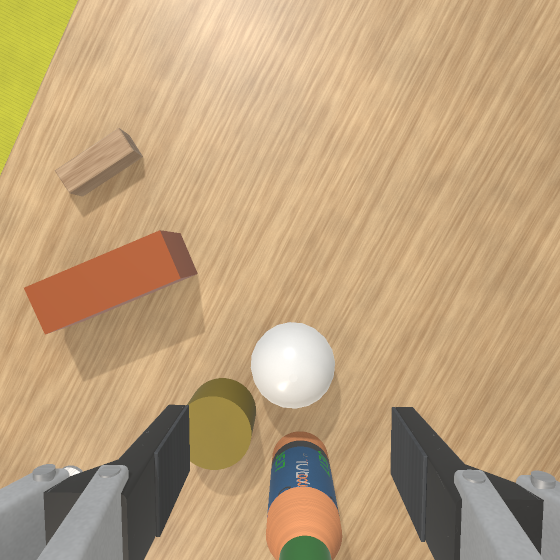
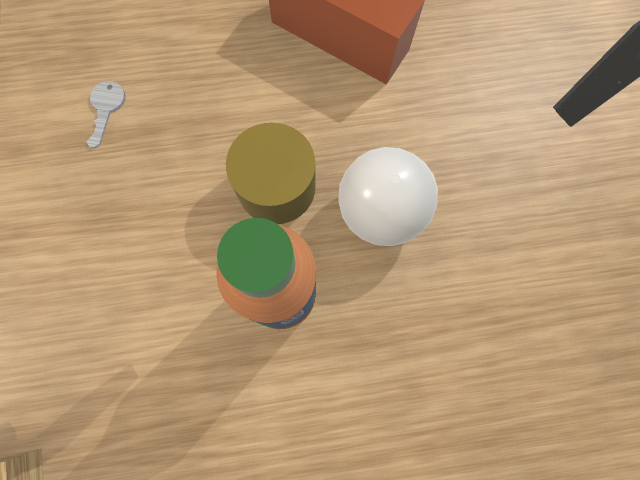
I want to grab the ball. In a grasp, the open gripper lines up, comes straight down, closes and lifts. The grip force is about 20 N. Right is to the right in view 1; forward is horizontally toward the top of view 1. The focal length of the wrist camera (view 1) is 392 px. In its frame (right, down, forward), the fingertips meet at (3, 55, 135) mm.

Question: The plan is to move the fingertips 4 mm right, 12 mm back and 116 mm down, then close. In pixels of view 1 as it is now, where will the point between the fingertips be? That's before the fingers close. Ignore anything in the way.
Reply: (295, 369)

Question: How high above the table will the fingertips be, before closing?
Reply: 55 mm

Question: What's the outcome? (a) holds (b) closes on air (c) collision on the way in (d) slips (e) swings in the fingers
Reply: d

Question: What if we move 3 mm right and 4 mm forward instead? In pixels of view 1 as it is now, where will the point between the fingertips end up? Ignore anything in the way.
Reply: (298, 426)

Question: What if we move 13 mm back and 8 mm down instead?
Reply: (289, 462)

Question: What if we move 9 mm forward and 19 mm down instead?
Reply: (289, 393)

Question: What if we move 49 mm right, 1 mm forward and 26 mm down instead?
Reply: (409, 407)
